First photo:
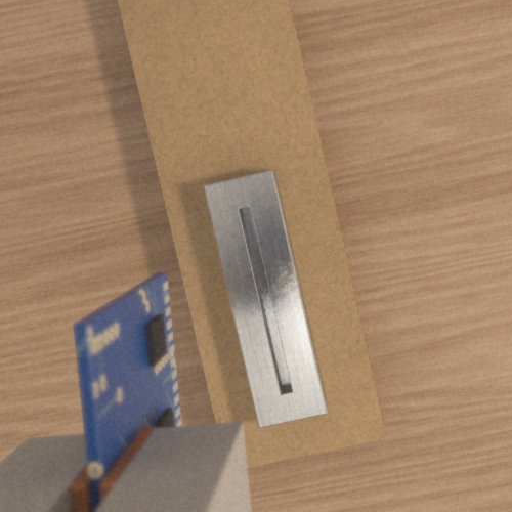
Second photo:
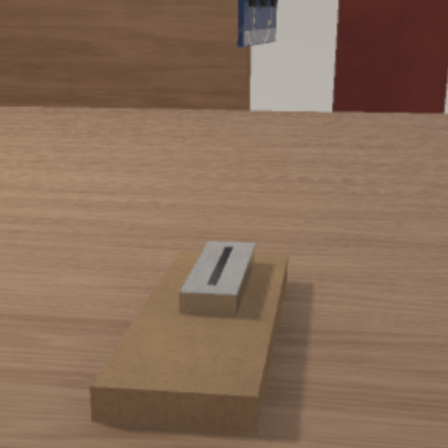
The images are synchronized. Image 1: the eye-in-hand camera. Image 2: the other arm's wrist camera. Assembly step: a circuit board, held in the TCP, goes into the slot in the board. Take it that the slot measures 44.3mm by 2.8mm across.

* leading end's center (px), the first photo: (175, 405)
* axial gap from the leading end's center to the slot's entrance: 65 mm
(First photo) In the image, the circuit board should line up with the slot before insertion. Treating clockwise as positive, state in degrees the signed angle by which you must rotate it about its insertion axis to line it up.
-8°
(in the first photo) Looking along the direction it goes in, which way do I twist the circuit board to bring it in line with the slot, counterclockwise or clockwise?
Twist it 8° counterclockwise.
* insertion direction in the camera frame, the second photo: [0.00, 0.92, 0.39]
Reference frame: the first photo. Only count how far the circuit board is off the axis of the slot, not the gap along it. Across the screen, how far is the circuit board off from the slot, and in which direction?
8 mm to the left
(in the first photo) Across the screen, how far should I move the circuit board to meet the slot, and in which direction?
8 mm to the right
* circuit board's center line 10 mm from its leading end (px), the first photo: (162, 424)
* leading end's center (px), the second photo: (258, 44)
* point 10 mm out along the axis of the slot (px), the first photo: (261, 308)
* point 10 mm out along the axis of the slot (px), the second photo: (221, 233)
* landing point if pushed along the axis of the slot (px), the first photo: (229, 328)
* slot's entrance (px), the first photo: (265, 300)
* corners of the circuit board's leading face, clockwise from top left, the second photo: (237, 47), (270, 41), (275, 41), (243, 47)
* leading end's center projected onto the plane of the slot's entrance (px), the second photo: (252, 261)
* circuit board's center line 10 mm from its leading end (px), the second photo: (259, 6)
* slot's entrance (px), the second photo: (220, 264)
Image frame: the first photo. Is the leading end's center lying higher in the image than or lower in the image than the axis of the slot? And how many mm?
6 mm lower
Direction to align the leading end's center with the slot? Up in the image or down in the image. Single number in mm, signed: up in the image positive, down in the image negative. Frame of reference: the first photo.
6
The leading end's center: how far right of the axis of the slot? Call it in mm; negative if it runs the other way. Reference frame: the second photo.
10
